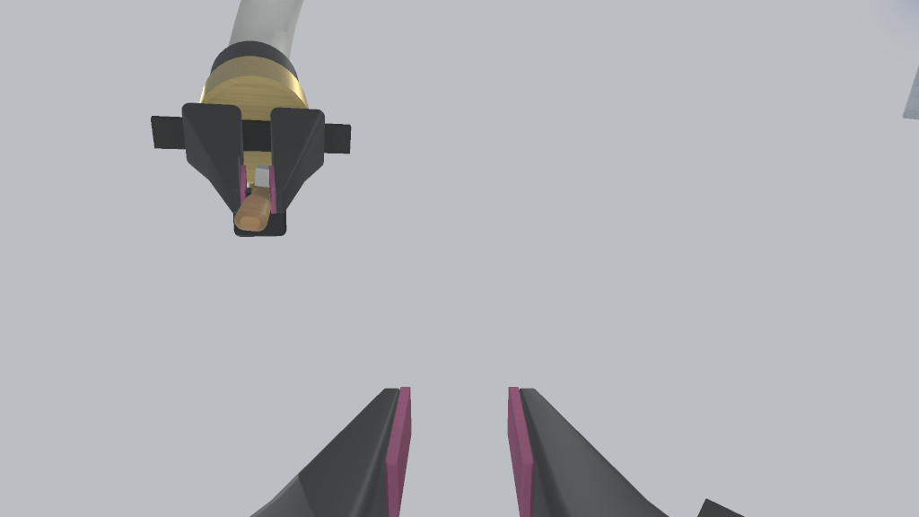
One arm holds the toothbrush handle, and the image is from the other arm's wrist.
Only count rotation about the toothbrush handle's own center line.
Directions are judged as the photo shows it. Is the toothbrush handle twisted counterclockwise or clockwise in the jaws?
Clockwise
